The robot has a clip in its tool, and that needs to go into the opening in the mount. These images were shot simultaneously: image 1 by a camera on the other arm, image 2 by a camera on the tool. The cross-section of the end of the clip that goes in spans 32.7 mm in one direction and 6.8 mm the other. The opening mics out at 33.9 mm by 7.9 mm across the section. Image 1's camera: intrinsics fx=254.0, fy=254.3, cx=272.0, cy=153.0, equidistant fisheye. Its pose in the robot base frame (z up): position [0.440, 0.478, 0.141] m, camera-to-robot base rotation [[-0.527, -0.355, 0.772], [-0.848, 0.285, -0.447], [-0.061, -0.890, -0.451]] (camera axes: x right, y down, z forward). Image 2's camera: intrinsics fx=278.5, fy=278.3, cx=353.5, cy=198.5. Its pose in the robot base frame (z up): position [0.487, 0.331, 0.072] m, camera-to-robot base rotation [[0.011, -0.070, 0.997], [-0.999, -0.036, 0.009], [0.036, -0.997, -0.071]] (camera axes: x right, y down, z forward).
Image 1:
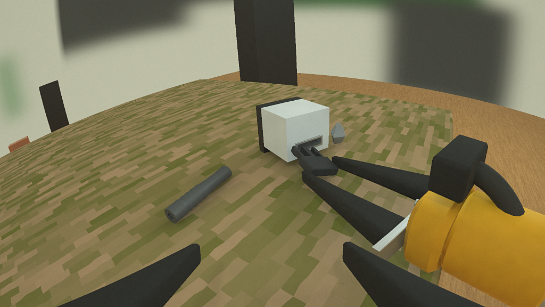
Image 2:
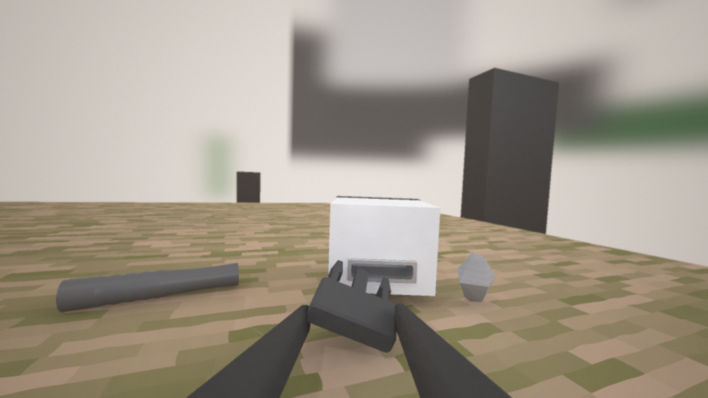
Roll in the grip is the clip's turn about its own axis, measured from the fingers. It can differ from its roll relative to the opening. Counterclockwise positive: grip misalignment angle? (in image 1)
-21°

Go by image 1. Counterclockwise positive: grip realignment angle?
+21°

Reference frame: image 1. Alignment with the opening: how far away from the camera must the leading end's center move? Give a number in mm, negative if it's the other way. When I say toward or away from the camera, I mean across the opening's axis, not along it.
+8.0

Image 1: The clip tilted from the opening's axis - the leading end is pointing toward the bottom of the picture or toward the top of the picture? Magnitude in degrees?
12 degrees up

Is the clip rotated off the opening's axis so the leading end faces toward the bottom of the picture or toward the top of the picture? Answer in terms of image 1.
Up

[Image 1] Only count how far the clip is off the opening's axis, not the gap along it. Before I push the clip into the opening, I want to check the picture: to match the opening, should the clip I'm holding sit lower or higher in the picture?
higher

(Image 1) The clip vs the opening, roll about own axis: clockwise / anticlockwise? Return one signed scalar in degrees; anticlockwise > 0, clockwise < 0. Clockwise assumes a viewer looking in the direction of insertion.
-18

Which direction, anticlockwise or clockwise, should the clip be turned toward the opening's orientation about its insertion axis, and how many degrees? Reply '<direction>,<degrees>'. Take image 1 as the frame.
anticlockwise,18
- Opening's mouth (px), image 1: (309, 144)
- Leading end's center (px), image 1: (302, 149)
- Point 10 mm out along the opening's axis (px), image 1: (315, 147)
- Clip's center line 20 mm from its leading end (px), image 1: (312, 159)
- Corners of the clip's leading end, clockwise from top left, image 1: (292, 145), (314, 146), (311, 152), (290, 151)
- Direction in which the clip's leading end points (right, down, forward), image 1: [-0.43, -0.54, 0.72]
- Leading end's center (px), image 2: (361, 274)
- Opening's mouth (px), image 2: (382, 271)
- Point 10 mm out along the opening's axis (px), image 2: (383, 277)
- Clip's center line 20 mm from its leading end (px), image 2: (356, 296)
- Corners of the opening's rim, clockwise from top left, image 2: (351, 263), (413, 265), (412, 279), (350, 277)
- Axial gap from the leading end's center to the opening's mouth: 1.6 mm
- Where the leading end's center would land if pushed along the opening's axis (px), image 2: (361, 273)
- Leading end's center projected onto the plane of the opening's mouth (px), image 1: (301, 148)

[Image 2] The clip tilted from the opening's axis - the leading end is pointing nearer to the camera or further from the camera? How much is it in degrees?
9 degrees nearer

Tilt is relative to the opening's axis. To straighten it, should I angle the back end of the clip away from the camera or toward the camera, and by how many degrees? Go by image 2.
Toward the camera, 9 degrees
